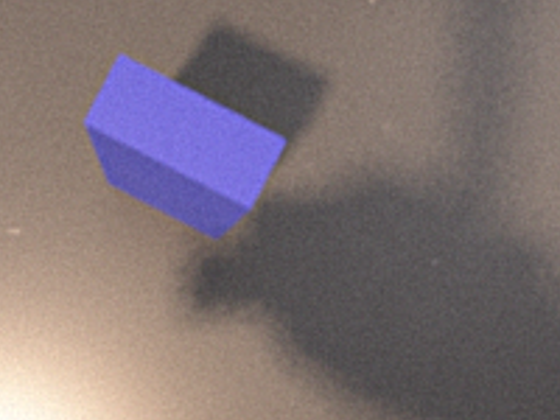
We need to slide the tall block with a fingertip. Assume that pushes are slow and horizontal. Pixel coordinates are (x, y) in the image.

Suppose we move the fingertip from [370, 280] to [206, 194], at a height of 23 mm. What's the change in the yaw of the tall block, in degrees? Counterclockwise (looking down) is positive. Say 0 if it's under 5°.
0
